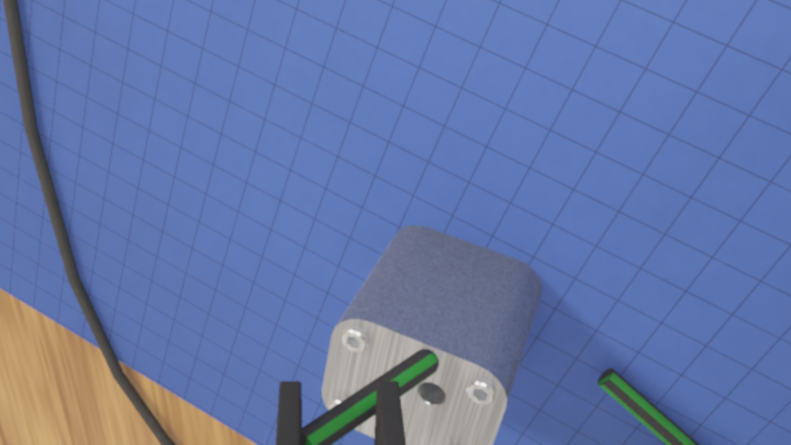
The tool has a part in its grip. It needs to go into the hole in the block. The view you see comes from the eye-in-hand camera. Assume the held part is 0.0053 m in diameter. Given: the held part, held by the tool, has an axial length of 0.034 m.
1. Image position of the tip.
(434, 356)
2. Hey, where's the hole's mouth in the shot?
(431, 394)
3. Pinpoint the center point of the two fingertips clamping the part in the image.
(338, 410)
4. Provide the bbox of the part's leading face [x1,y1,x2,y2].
[429, 351, 438, 362]
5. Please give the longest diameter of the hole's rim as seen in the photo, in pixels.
29
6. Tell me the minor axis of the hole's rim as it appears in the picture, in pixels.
20
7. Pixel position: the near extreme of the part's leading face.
(435, 352)
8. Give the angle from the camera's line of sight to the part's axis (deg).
55
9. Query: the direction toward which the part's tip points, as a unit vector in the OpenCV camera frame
[0.75, -0.31, 0.58]
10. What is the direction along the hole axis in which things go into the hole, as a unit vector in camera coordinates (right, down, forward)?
[0.40, -0.43, 0.81]
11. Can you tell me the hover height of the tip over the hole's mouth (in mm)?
2
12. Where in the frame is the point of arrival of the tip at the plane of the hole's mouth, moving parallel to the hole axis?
(437, 350)
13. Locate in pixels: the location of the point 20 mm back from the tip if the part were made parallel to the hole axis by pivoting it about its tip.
(401, 427)
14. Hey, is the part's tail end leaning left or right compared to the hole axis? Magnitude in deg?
24° left
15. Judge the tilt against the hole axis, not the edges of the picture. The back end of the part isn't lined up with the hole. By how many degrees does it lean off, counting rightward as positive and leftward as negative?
-24°
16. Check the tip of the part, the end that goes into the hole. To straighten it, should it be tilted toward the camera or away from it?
Away from it
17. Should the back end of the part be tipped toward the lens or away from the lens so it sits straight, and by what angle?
Toward the lens, 7°
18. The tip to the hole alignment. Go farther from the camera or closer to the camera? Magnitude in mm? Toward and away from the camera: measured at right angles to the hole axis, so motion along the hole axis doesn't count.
12 mm farther
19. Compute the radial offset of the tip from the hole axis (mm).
12
